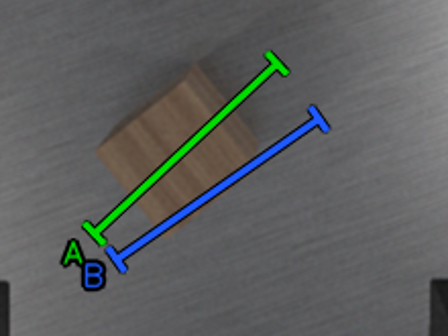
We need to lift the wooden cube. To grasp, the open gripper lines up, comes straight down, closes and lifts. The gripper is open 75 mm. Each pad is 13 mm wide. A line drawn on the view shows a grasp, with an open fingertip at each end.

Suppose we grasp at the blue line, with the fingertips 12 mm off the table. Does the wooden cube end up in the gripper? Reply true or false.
true
